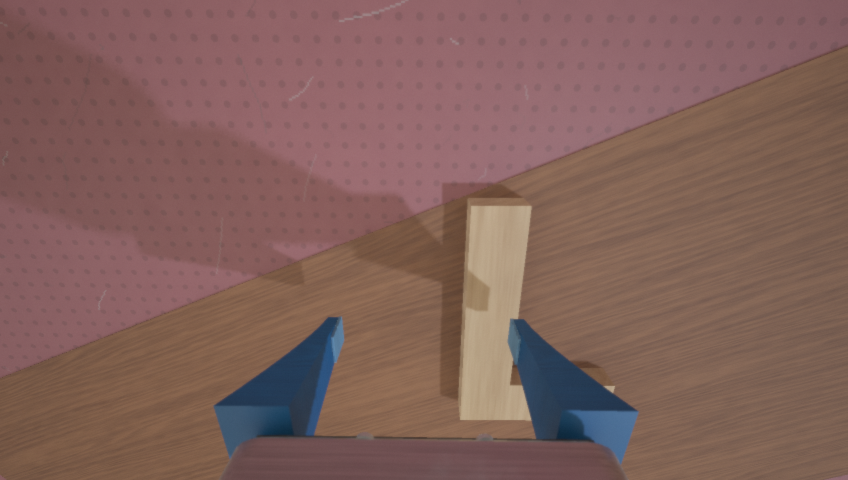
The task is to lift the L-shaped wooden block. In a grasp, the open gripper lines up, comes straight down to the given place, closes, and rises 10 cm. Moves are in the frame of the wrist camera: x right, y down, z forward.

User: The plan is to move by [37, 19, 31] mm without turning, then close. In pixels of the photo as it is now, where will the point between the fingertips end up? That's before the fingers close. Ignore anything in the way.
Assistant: [491, 348]

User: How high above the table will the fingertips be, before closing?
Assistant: 7 mm

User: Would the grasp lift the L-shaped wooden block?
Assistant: Yes.
